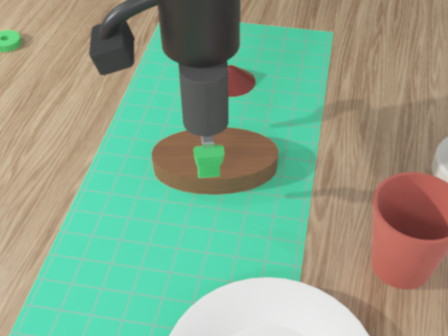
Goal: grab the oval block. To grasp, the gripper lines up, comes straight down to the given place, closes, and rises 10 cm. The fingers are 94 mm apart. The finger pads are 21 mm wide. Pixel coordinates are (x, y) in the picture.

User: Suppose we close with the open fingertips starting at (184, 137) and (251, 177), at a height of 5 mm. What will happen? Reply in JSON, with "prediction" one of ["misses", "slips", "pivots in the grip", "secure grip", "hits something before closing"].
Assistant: {"prediction": "hits something before closing"}
